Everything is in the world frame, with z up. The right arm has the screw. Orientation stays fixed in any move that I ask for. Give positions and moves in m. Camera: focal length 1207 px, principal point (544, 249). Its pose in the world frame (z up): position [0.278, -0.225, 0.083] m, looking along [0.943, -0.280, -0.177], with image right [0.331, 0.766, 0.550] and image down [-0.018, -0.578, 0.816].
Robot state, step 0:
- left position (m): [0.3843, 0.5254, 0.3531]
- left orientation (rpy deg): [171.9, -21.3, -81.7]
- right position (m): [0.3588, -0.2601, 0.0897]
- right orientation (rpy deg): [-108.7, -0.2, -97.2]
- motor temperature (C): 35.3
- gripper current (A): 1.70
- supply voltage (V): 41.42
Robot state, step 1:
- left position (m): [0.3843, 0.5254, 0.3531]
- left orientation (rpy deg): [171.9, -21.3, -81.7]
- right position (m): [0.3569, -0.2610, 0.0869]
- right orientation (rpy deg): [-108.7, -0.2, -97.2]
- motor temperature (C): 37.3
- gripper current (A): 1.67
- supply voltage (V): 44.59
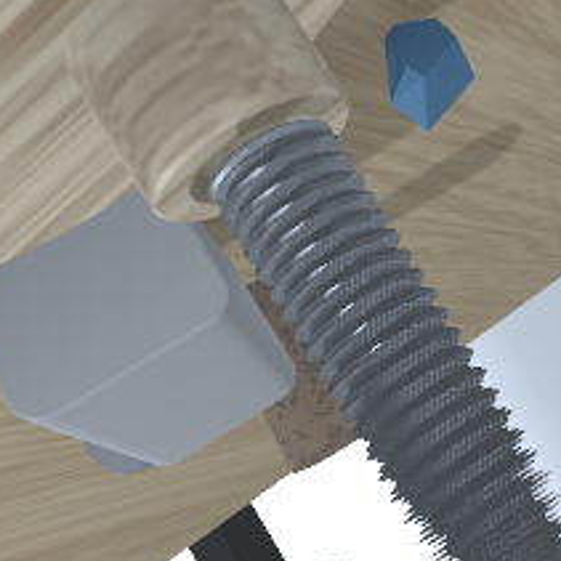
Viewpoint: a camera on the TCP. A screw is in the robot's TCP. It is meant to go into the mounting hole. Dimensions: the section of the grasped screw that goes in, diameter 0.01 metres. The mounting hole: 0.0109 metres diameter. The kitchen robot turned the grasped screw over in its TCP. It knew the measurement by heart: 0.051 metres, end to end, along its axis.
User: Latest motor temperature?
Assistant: 37.3 C
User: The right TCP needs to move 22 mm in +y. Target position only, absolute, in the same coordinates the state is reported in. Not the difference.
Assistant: [0.3569, -0.2390, 0.0869]
